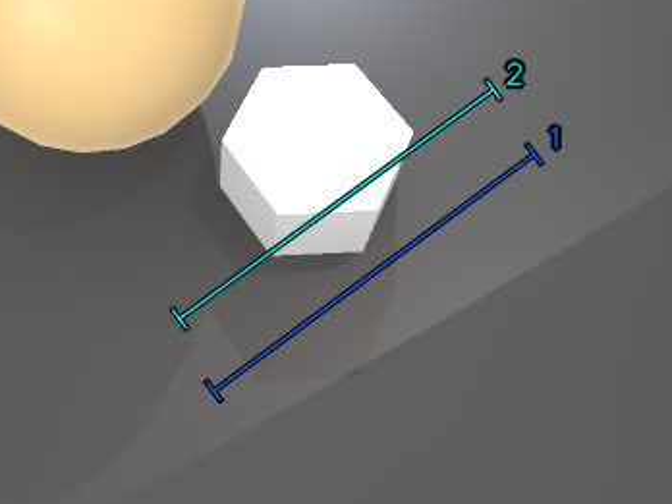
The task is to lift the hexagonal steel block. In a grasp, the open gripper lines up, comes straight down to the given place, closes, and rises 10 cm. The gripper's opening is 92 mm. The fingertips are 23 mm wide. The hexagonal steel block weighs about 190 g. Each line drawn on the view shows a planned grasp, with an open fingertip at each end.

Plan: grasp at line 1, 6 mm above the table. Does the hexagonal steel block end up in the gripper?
No
